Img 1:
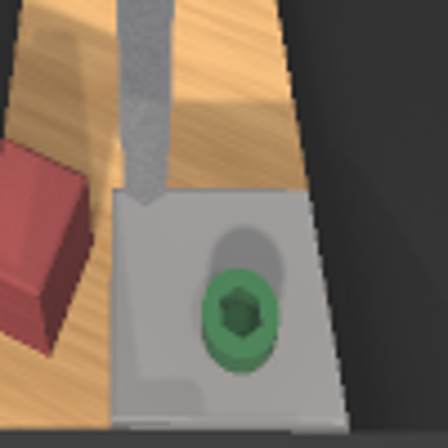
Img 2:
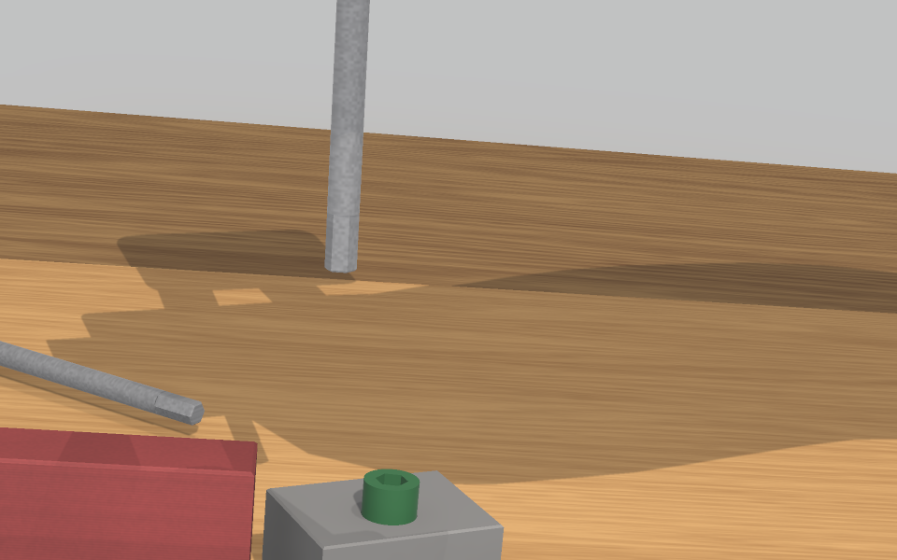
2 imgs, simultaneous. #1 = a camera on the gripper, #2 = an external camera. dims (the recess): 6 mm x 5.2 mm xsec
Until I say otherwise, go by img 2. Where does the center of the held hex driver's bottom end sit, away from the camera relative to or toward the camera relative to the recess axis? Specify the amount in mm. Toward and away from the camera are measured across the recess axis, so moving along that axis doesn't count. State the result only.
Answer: 3.4 mm toward
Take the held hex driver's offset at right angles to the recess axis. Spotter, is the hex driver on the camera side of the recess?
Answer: Yes
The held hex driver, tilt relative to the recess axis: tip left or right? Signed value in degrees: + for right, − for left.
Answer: 1.4
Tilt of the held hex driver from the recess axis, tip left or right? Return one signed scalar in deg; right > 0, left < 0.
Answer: 1.4
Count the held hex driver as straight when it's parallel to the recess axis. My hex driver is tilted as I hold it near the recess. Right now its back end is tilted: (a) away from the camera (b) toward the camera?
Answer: a
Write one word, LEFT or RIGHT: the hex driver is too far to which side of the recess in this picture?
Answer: LEFT
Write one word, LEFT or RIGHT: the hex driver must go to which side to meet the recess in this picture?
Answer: RIGHT
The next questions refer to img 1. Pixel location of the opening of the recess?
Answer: (240, 312)
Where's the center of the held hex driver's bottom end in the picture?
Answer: (144, 181)
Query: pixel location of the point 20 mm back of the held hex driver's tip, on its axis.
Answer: (145, 93)
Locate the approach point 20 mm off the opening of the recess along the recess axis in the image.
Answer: (246, 260)
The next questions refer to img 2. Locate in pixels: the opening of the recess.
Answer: (391, 479)
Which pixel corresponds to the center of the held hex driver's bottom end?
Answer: (340, 270)
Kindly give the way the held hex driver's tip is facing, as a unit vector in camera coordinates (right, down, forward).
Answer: [-0.06, 0.98, 0.20]
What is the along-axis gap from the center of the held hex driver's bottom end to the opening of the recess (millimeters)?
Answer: 39.4
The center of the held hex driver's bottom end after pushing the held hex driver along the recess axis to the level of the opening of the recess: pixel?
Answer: (325, 482)
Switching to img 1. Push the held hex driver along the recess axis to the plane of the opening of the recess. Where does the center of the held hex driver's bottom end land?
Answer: (147, 293)
